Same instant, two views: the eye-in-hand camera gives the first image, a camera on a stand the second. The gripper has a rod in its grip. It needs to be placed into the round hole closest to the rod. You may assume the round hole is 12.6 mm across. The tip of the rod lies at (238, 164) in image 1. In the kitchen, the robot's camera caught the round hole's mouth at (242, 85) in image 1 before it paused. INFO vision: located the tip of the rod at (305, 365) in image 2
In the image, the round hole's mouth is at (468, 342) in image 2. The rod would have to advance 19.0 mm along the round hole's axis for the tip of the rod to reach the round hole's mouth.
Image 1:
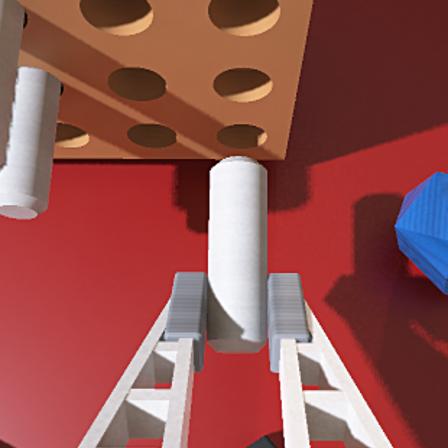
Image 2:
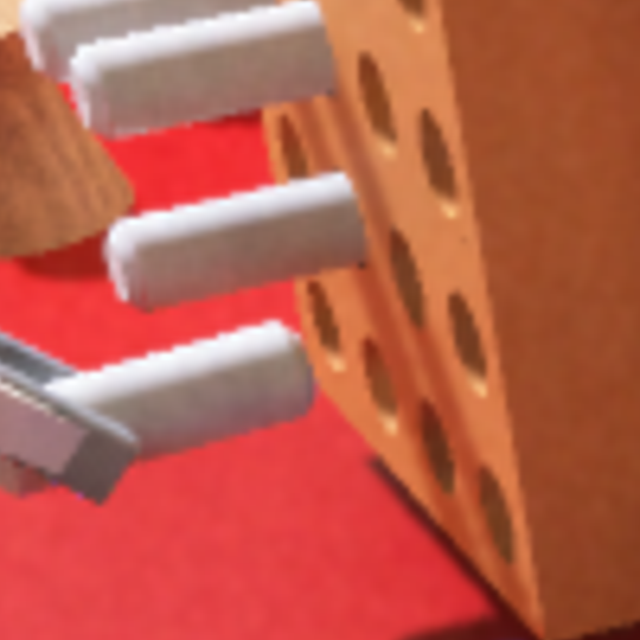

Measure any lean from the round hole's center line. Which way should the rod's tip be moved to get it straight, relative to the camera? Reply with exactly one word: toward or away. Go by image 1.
away

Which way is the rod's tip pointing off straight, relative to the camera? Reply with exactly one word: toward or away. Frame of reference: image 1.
toward

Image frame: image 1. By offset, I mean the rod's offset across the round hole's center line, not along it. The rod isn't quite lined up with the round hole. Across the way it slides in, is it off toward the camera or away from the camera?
toward

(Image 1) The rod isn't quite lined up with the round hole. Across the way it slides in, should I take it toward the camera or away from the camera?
away

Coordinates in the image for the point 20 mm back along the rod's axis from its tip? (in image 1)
(237, 261)

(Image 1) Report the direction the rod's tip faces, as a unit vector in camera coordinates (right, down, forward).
[0.01, -0.97, 0.24]

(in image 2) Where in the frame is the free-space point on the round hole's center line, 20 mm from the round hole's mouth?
(300, 382)

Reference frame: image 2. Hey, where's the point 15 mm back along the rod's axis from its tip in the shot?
(177, 401)

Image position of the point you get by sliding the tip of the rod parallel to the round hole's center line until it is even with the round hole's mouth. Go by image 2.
(464, 328)

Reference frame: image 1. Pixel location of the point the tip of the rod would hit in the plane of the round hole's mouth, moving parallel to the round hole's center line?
(239, 81)

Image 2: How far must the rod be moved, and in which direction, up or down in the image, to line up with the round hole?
1.7 mm down
